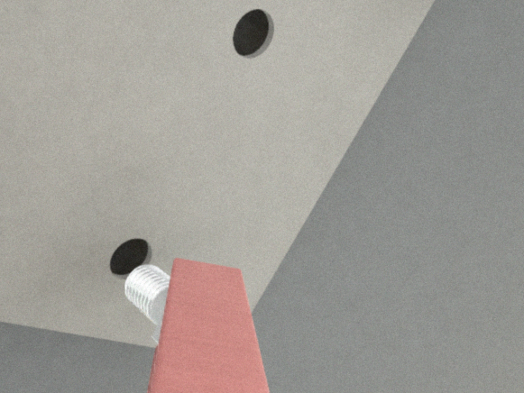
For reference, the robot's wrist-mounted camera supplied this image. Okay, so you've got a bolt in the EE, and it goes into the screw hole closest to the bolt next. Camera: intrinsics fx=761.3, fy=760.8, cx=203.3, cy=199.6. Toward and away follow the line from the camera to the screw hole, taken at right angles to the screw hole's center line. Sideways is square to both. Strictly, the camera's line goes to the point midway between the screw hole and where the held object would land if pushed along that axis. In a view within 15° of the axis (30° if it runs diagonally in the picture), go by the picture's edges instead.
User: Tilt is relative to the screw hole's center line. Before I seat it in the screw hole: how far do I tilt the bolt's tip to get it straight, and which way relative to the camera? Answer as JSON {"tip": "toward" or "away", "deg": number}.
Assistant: {"tip": "toward", "deg": 11}
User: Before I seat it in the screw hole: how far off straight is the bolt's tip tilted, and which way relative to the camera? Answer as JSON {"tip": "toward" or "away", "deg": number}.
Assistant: {"tip": "away", "deg": 11}
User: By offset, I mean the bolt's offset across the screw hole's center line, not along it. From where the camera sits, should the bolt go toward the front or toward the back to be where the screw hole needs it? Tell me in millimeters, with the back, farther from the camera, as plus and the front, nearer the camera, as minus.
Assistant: -1.9 mm
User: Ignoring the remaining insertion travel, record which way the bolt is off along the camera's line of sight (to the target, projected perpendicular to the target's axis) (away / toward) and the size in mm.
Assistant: Away, 1.9 mm
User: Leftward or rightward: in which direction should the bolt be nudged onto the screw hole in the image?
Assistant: Rightward
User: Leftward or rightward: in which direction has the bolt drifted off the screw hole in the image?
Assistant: Leftward
